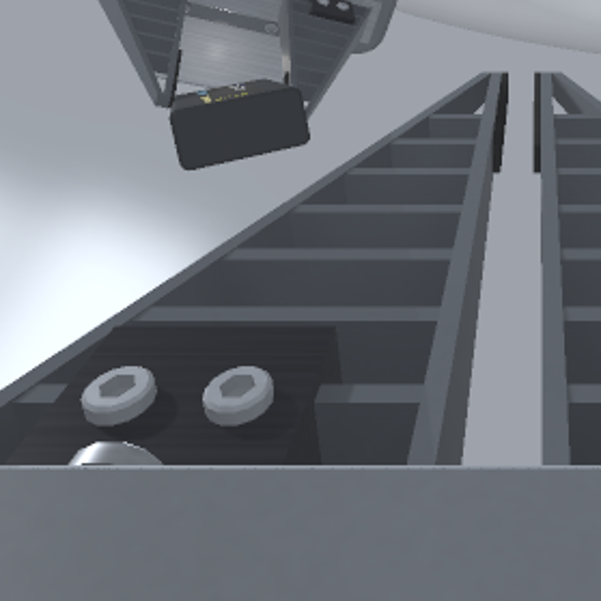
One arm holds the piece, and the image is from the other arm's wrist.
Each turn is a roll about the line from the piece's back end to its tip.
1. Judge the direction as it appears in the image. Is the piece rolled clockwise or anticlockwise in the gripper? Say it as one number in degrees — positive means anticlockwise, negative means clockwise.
+23
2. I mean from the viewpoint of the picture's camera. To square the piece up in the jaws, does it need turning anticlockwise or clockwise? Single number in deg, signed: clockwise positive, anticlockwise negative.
+23
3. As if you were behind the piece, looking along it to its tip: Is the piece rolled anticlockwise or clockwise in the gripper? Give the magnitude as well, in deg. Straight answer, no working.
Clockwise, 23°
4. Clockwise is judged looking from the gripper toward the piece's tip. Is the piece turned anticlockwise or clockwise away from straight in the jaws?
Clockwise
